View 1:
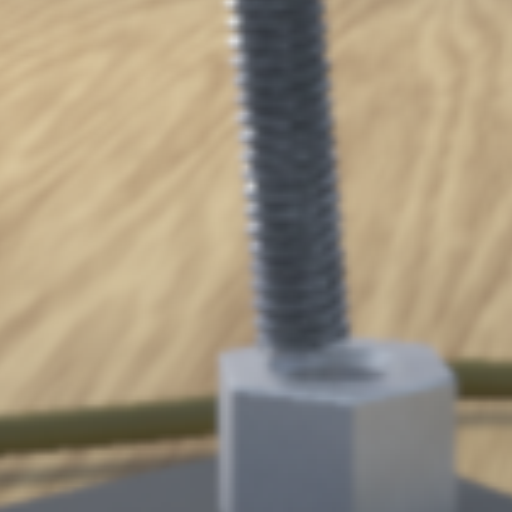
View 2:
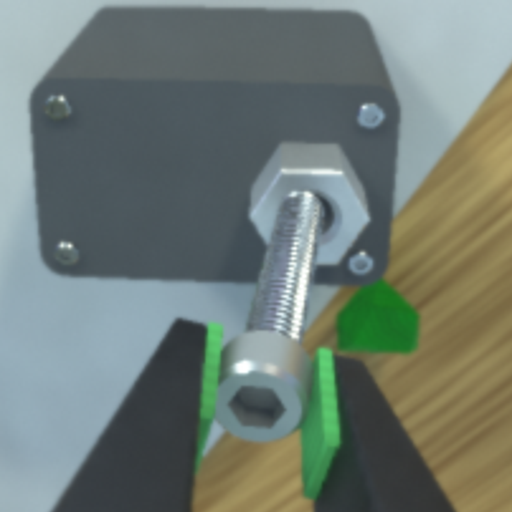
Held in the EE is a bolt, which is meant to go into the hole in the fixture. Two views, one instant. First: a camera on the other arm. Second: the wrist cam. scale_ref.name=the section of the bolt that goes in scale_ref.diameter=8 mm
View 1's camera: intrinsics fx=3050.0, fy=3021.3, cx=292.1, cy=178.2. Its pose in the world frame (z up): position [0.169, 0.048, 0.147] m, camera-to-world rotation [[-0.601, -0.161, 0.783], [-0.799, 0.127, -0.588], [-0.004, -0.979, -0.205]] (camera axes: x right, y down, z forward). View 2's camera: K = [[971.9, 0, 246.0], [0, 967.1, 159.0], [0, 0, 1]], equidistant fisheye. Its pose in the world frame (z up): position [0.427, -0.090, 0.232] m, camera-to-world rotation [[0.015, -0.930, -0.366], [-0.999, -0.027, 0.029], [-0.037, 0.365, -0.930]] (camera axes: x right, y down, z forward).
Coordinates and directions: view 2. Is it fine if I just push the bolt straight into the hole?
No. Swing the bolt's back end 7 deg to the right, pivoting on its tip. Move the bolt 1.4 mm to the right and 2.3 mm away from the viewer. Then slide it straight in.
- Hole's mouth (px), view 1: (335, 364)
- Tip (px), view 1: (304, 343)
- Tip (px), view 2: (301, 211)
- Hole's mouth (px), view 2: (309, 219)
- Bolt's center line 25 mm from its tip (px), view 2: (284, 285)
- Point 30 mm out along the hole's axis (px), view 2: (314, 307)
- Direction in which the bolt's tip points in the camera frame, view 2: [0.15, -0.39, 0.91]
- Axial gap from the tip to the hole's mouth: 1.5 mm
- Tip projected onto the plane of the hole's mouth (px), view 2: (301, 207)
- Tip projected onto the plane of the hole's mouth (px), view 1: (304, 361)

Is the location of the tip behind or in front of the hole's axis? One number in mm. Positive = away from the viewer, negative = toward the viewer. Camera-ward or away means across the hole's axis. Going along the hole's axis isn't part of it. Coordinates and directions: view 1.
+0.8

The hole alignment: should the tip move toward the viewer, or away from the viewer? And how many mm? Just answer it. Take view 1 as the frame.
Toward, 0.8 mm
